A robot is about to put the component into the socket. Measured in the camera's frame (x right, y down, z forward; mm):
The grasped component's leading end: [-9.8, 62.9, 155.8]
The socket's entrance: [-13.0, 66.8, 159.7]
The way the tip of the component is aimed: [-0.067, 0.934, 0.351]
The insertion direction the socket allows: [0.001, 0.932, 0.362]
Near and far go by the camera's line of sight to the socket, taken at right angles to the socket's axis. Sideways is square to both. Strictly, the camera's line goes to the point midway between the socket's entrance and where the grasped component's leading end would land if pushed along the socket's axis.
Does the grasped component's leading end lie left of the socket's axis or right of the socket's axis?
right
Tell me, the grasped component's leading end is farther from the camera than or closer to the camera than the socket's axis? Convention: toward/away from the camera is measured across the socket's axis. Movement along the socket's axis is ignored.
closer
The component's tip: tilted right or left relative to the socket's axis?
left
